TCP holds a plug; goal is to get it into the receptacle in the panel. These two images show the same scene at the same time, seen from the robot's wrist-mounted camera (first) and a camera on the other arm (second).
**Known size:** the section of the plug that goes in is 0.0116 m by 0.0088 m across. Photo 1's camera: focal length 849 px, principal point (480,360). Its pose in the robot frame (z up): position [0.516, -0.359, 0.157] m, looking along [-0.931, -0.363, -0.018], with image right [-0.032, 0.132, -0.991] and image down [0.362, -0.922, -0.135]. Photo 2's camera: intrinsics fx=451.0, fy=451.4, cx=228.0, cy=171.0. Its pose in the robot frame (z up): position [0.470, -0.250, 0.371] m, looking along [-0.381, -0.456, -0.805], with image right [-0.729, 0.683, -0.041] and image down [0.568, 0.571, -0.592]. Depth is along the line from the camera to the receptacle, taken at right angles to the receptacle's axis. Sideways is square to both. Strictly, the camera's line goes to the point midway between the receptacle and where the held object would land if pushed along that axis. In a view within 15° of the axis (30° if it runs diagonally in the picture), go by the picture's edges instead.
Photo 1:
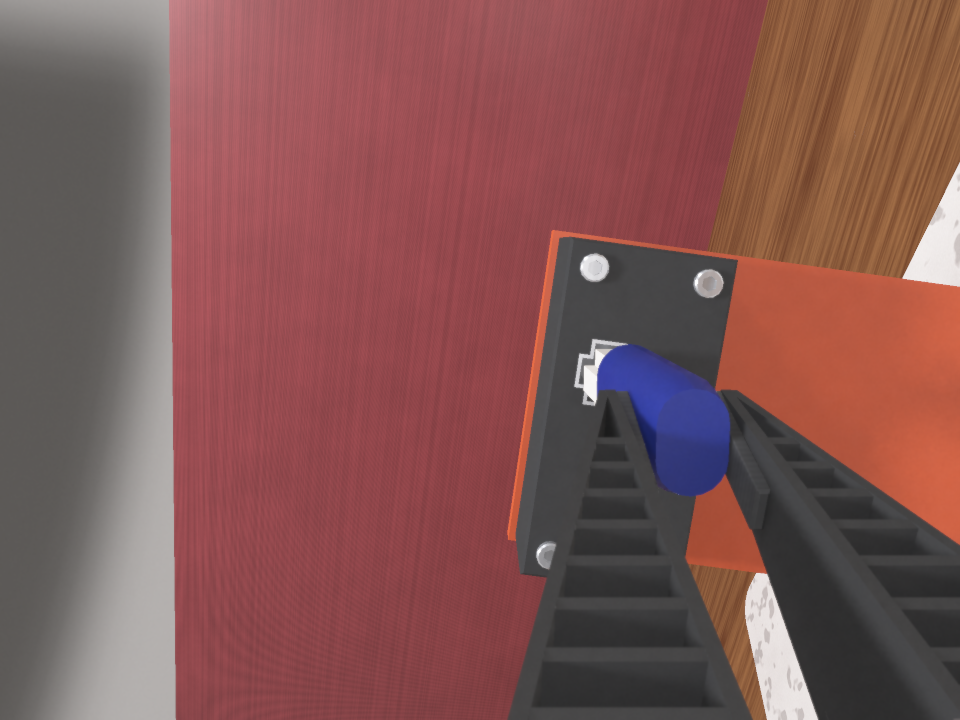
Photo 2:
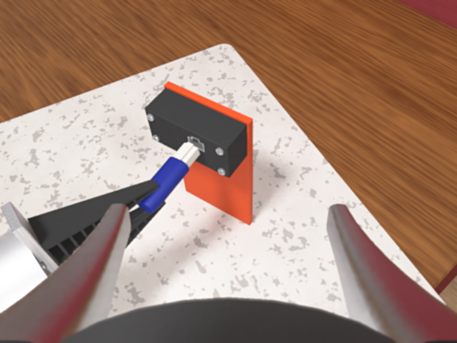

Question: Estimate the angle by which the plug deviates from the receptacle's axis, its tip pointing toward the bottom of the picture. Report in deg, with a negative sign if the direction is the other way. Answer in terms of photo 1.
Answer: 0
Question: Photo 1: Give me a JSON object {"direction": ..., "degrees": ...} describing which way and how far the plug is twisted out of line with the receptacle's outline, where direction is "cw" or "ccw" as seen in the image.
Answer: {"direction": "ccw", "degrees": 8}
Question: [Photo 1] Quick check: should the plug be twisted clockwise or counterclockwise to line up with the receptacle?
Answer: clockwise
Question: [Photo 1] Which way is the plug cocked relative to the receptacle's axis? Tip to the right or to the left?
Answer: Left
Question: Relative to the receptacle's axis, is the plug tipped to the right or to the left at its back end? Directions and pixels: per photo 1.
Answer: Right
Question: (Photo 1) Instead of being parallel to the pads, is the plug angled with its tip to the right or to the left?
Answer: Left
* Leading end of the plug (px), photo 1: (611,377)
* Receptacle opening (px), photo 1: (608,374)
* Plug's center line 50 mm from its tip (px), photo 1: (683,435)
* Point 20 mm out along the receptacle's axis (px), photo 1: (624,391)
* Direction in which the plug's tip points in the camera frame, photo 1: [-0.05, -0.14, 0.99]
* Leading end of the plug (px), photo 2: (192,148)
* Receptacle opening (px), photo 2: (196,144)
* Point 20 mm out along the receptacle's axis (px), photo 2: (179,163)
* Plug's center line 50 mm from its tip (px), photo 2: (147,201)
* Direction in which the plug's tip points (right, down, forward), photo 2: [0.55, -0.72, 0.43]
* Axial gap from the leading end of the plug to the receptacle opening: 4 mm
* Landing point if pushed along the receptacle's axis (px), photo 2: (196,144)
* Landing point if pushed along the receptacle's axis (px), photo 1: (607,374)
